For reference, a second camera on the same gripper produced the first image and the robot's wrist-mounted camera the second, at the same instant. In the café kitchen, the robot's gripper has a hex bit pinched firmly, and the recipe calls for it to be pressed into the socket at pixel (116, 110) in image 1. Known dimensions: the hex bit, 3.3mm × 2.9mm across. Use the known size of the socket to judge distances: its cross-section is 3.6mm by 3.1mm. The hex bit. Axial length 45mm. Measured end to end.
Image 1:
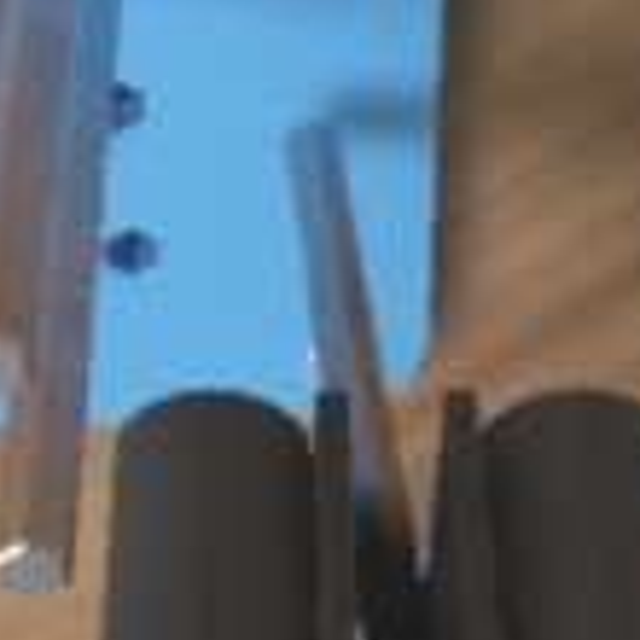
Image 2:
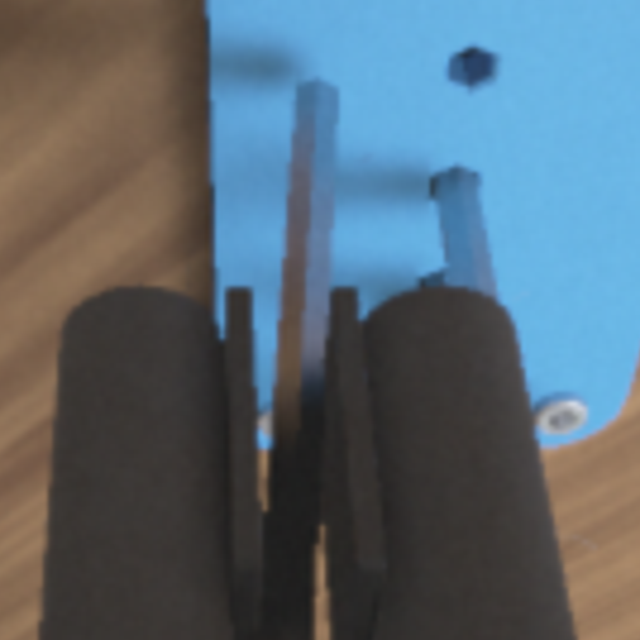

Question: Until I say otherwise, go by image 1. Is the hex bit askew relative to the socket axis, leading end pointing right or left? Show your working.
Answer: Leading end at (309, 142)
30 mm back along its center line: (386, 575)
If it were straight, that would be at (321, 572)
The difference has a component of 66.3 px right
At about 22.77 px/mm, that's 66.3 / 22.77 = 2.9 mm
Its rear end leans asin(2.9 / 30) = 6° that way, so its leading end points left
Final answer: Left

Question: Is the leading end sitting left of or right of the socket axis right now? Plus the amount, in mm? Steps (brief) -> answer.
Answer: Leading end at (309, 142), socket at (116, 110)
Gap along the axis ≈ 2.7 mm
Pushed straight in, it lands at (308, 111)
Its miss has a component of 191.9 px right
Scale that way ≈ 18.09 px/mm
Offset = 191.9 / 18.09 = 10.6 mm
Final answer: Right, 10.6 mm

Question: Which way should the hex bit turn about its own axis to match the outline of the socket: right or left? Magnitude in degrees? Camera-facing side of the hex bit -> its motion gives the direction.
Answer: Can't tell exactly from this view: somewhere between 10° left and 18° right. I'd look again from closer, or from another side.

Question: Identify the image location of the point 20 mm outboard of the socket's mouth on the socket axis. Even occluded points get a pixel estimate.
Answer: (95, 366)

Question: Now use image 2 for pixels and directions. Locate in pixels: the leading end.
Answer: (316, 95)

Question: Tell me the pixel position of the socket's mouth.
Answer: (470, 70)

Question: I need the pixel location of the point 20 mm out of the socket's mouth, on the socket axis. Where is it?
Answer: (512, 281)

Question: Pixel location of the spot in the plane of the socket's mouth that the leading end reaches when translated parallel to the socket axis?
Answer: (314, 69)

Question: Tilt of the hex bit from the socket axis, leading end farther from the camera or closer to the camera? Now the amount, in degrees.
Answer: Farther, 2°

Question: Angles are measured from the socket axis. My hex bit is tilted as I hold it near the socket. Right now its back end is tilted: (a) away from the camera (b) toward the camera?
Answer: b
